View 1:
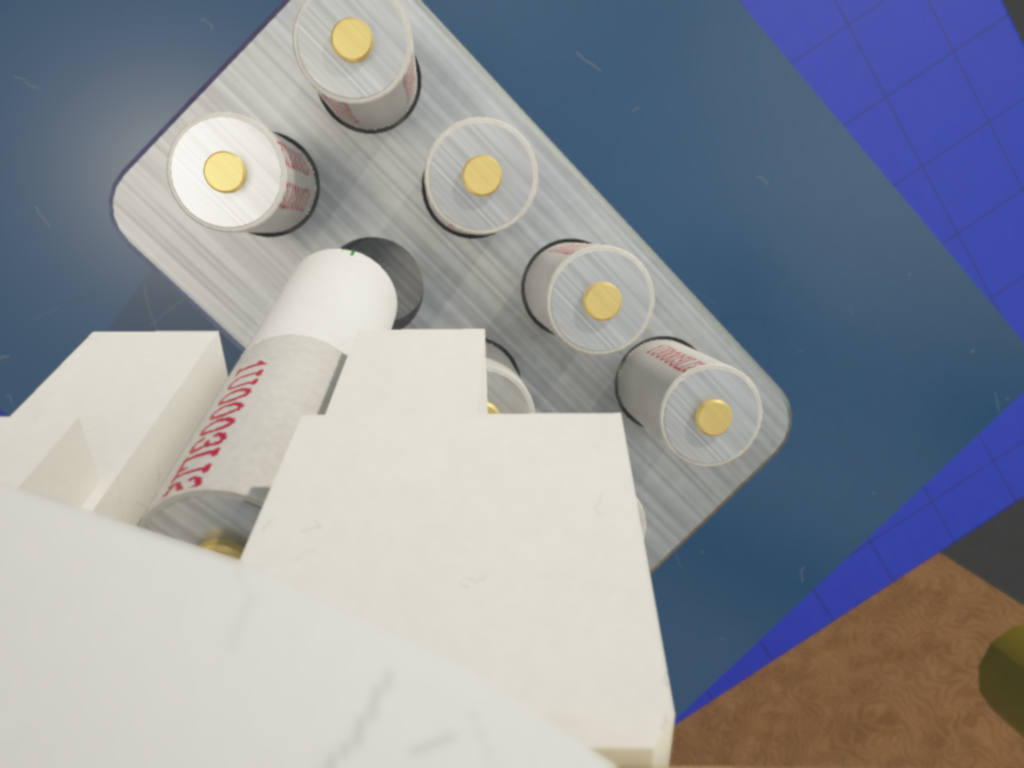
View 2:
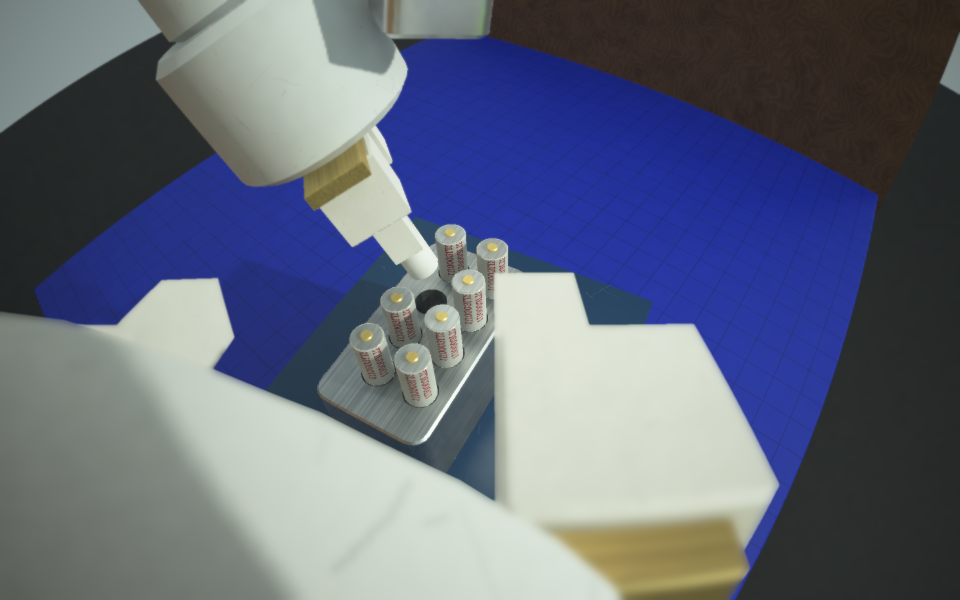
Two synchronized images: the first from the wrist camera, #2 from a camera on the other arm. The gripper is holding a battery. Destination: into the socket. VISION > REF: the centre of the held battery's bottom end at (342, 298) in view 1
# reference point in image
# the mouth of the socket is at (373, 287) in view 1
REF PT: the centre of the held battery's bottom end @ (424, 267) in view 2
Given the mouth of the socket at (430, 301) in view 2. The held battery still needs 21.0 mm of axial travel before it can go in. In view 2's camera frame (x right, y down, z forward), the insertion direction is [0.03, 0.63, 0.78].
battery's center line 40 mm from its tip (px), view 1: (259, 484)
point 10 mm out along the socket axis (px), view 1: (368, 292)
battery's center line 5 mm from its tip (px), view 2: (419, 260)
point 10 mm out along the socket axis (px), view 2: (428, 287)
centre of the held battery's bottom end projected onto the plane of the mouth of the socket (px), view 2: (429, 298)
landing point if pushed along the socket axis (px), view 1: (357, 288)
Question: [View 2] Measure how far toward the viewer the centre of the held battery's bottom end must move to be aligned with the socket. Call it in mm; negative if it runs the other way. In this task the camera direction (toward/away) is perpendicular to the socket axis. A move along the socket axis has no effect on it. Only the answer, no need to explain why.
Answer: +2.4
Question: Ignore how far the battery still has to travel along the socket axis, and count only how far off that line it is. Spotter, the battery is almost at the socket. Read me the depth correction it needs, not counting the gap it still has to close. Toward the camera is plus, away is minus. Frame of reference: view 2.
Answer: +2.4 mm
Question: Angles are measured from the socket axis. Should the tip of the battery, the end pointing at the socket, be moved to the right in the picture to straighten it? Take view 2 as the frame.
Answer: No
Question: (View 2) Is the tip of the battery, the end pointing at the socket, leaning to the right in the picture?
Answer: Yes
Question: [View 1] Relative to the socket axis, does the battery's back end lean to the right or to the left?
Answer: left
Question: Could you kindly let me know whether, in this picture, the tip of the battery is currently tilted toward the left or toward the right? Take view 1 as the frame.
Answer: The tip is tilted toward the right.
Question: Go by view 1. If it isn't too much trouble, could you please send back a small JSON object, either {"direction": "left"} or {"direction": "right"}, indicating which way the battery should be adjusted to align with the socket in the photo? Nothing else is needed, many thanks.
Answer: {"direction": "right"}
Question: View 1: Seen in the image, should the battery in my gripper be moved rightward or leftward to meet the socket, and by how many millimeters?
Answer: Rightward, 2.5 mm
